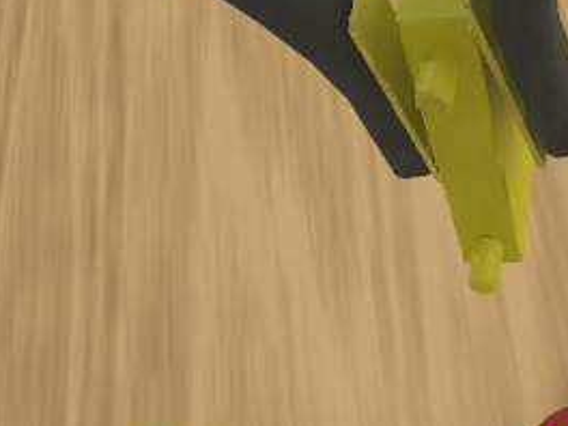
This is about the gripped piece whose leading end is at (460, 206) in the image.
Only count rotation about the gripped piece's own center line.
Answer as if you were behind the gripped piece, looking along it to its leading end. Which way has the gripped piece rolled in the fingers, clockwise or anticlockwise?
anticlockwise
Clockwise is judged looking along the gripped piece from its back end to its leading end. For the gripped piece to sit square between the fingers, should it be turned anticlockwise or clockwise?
clockwise
